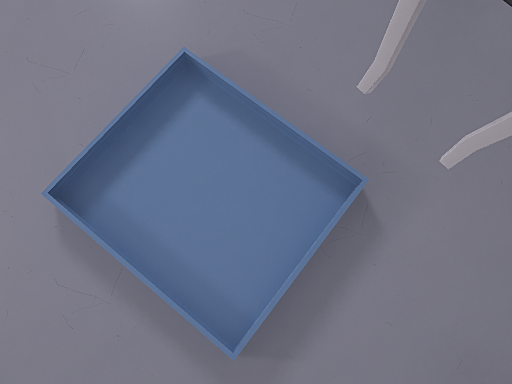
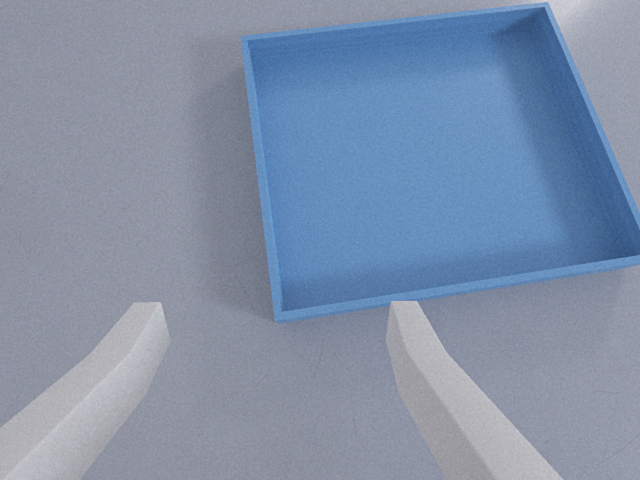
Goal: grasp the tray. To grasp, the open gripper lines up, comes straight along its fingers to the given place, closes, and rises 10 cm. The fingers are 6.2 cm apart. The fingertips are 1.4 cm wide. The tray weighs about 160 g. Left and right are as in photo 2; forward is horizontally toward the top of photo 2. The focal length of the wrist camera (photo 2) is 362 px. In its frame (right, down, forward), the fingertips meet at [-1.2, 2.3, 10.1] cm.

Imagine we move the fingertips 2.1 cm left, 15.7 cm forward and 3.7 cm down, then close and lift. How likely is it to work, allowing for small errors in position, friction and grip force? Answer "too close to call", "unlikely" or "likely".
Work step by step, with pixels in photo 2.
Open fingertips: [191, 3] and [315, 4]
Their height above the table: 7.0 cm
Way in: clear.
Between the pads: nothing. They close 6.2 cm to the side of it.
Answer: unlikely

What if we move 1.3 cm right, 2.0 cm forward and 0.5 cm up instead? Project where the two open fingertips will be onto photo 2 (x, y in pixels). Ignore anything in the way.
[213, 249] and [431, 249]

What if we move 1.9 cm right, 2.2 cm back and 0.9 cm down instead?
[235, 401] and [449, 399]

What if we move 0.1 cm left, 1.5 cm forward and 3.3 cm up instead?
[106, 234] and [409, 234]

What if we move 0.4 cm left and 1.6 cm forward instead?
[158, 267] and [371, 266]
